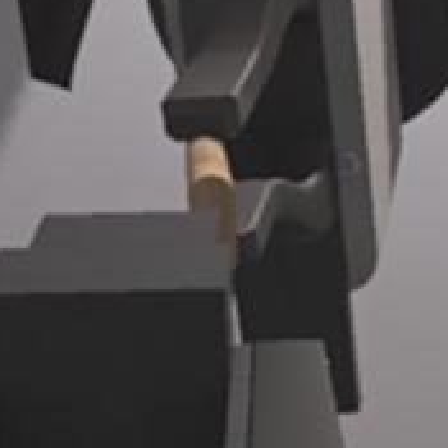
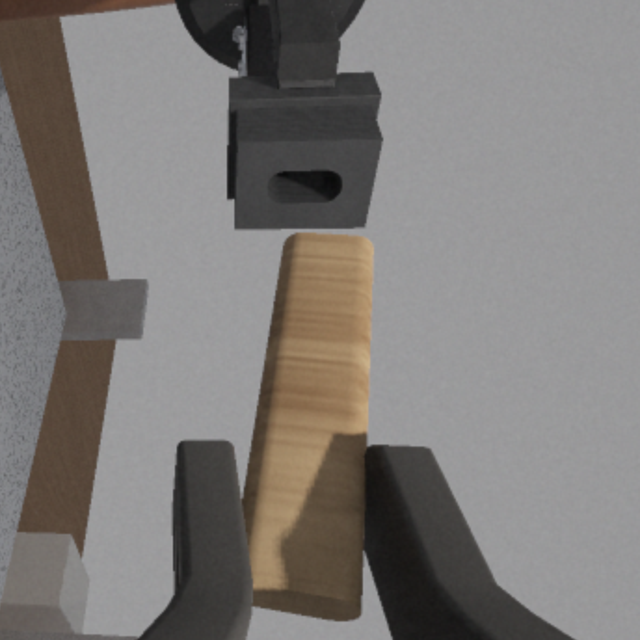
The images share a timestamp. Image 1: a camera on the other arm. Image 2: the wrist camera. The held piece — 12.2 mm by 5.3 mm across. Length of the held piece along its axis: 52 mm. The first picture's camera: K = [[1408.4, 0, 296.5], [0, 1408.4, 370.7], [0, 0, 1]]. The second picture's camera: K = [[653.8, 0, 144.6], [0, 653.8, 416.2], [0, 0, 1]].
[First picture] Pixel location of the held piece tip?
x=213, y=227
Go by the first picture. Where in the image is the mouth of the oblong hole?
x=140, y=327
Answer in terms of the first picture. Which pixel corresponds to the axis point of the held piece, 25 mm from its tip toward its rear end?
x=207, y=193
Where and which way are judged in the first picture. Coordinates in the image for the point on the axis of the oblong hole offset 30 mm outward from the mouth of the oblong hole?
x=164, y=226
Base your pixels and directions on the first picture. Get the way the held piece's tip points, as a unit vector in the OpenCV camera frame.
[0.09, 0.28, -0.96]
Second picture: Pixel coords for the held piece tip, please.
x=327, y=249
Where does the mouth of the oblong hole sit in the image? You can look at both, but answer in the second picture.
x=304, y=187
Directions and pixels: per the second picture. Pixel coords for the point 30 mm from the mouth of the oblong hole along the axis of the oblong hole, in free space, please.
x=320, y=293
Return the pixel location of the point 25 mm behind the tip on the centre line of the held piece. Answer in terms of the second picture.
x=314, y=385
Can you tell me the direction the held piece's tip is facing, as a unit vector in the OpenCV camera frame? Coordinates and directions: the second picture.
[0.22, -0.78, 0.58]
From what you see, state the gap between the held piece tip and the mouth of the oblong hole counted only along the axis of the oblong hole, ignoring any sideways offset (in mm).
28 mm
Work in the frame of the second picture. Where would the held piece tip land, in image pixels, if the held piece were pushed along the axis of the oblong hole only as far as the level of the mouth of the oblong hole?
x=310, y=154
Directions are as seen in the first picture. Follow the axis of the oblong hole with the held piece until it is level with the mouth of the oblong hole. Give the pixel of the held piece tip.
x=200, y=321
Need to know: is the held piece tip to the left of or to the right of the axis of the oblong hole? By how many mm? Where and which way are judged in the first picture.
Right, 6 mm
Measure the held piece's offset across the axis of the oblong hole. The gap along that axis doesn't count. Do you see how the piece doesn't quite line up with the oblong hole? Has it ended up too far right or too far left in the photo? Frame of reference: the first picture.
It's ended up too far right.
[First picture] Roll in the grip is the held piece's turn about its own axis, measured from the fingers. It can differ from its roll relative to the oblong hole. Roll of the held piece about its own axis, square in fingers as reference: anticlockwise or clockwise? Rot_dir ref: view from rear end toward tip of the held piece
Anticlockwise
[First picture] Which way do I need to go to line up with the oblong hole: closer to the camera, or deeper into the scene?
Deeper into the scene.
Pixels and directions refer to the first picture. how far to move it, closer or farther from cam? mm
farther, 2 mm
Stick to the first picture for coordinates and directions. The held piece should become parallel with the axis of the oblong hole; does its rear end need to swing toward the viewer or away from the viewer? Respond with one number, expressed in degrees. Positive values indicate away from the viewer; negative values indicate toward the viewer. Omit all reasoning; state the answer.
-9
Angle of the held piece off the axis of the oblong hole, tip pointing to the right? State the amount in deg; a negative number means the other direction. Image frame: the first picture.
+3
